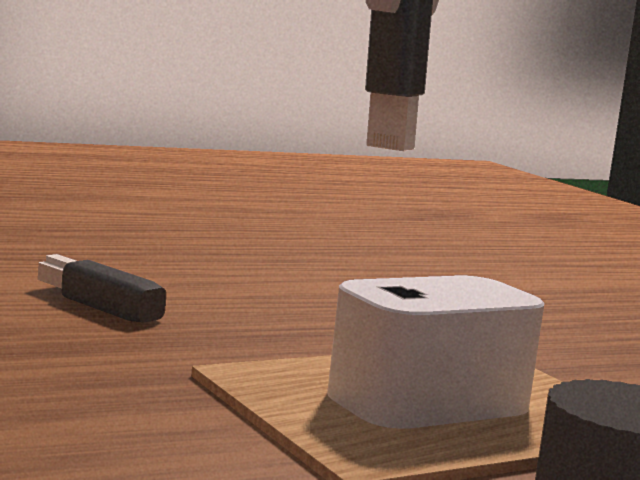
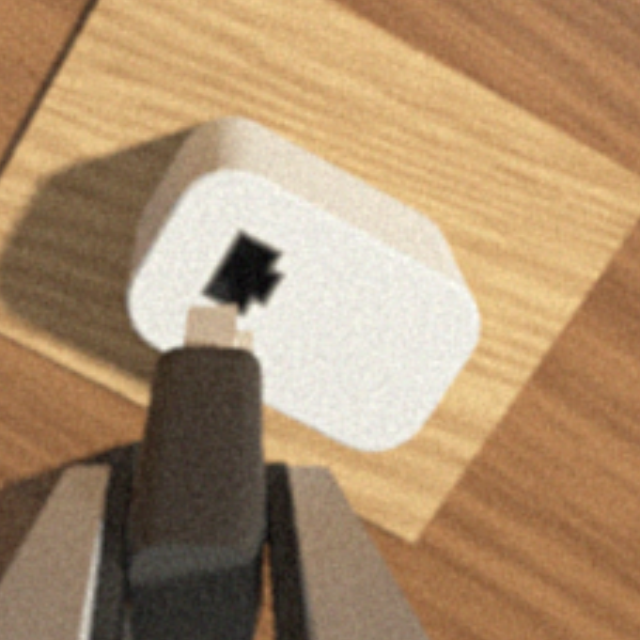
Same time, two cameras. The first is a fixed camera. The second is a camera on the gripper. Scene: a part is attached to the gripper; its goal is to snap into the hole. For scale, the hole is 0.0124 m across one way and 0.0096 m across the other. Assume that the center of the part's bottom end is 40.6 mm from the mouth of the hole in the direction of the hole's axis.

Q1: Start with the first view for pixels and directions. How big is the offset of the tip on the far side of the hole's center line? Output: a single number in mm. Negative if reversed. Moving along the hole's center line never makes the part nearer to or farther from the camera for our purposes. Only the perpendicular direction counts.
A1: -1.3
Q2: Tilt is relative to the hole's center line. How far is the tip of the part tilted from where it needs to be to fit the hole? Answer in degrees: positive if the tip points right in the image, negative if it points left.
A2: +1.9°
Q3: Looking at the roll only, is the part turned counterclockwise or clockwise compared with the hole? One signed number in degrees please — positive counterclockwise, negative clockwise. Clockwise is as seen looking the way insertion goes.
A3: +29.4
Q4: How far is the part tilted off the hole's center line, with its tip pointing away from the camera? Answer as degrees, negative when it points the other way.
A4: +0.7
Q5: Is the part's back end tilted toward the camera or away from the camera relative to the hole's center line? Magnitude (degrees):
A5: 0.7 deg toward
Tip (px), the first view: [390, 147]
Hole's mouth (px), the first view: [402, 292]
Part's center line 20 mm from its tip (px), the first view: [396, 74]
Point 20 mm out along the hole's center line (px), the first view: [410, 223]
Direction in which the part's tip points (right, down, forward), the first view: [-0.07, 0.98, 0.21]
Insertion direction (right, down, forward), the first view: [-0.10, 0.97, 0.20]
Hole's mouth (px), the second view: [241, 273]
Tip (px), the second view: [212, 345]
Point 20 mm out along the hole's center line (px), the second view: [243, 325]
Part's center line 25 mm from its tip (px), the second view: [205, 438]
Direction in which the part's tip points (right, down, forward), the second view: [0.02, -0.23, 0.97]
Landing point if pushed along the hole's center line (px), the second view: [214, 235]
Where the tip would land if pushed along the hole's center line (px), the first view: [373, 290]
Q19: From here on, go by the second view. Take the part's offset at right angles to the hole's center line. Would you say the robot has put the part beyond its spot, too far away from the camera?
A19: No
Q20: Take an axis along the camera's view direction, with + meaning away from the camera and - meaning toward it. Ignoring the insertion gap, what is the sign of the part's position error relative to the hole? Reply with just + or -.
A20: -
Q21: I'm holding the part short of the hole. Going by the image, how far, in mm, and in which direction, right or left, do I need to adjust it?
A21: 4.5 mm, right
